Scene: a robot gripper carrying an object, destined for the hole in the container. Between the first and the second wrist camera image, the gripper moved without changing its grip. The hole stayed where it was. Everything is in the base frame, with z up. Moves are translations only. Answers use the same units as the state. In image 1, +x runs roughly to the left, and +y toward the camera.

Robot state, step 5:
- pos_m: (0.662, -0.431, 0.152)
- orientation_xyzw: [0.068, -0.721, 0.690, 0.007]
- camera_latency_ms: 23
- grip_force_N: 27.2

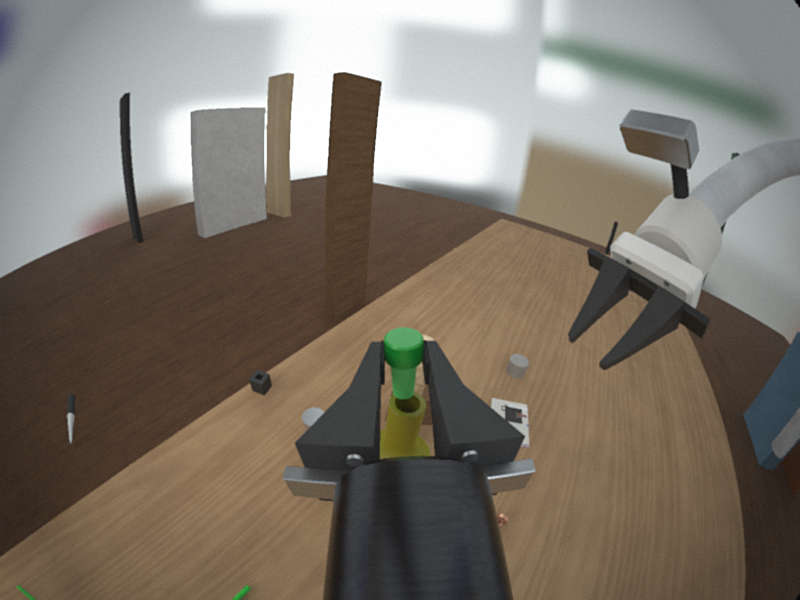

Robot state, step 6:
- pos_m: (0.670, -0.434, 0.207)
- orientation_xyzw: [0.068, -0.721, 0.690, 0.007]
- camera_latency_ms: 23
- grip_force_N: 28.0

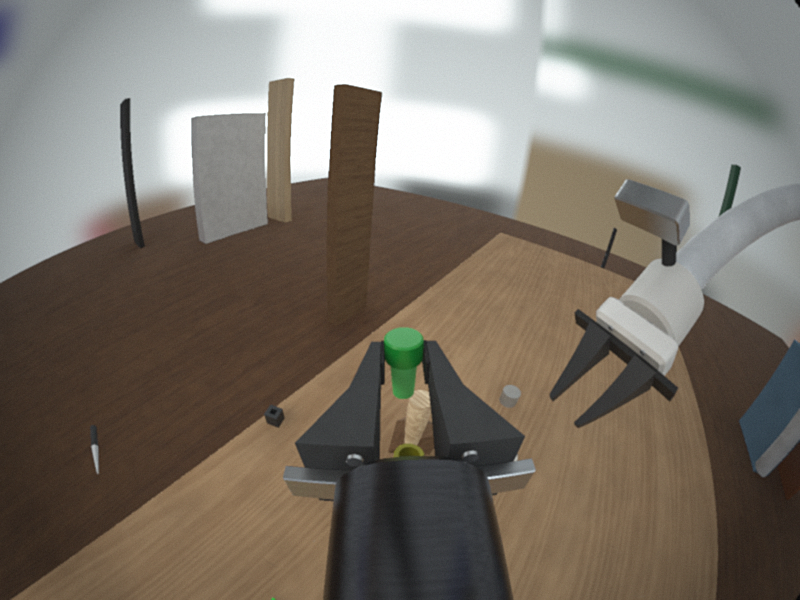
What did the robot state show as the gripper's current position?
(0.670, -0.434, 0.207)
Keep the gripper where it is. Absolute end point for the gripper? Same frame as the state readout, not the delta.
(0.670, -0.434, 0.207)
